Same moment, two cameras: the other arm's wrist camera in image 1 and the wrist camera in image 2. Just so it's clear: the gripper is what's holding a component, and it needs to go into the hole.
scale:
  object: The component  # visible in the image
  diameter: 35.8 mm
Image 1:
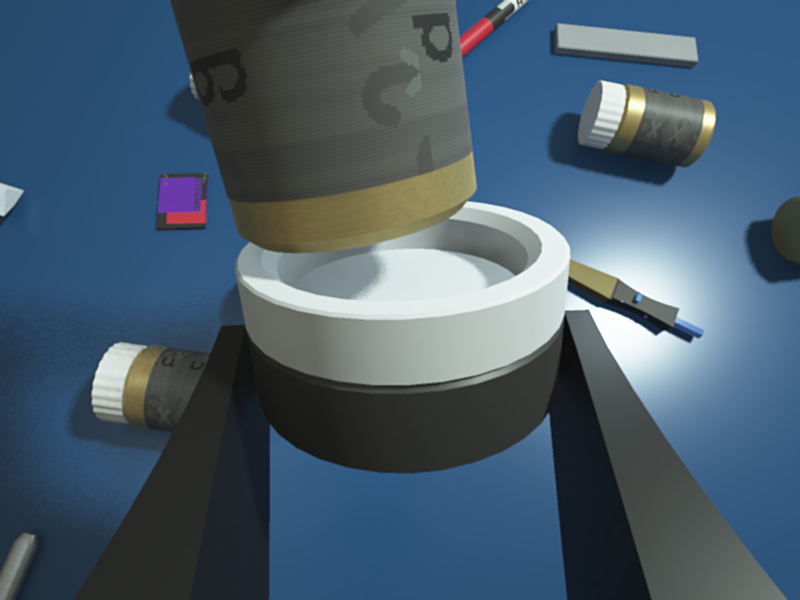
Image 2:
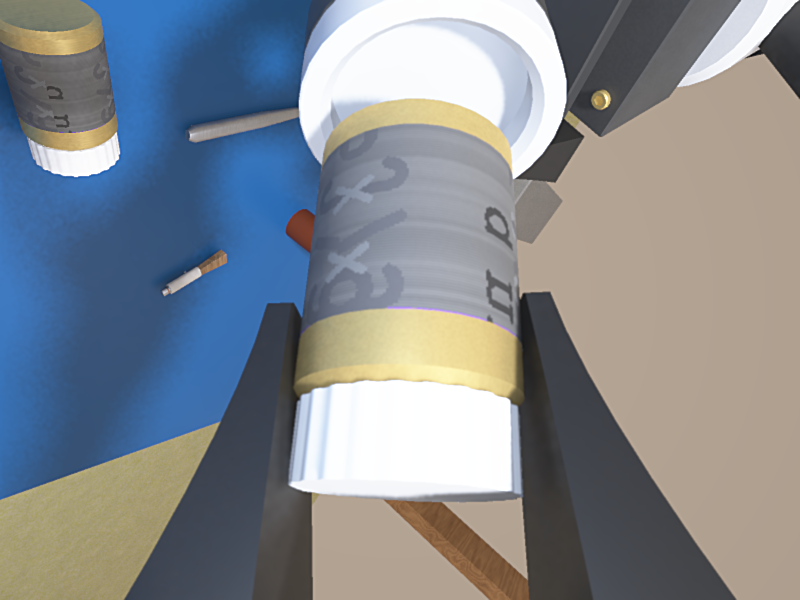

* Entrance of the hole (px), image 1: (400, 241)
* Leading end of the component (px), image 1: (359, 216)
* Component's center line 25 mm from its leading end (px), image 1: (323, 37)
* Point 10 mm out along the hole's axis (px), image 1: (397, 176)
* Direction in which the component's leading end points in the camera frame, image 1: [0.17, 0.91, 0.37]
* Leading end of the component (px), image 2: (417, 159)
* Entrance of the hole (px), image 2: (431, 122)
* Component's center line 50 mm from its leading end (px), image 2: (407, 419)
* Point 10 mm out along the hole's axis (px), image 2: (434, 161)
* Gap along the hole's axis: 3.8 mm
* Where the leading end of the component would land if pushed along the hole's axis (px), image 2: (416, 145)
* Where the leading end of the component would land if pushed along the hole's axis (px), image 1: (361, 240)
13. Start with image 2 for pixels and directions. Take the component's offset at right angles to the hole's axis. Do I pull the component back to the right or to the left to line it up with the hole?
right
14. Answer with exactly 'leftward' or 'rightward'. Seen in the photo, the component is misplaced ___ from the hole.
leftward
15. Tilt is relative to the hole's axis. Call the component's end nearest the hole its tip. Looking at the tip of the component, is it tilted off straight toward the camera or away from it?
Toward
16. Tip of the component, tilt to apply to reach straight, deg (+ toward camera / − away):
-6°
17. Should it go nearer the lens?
Yes
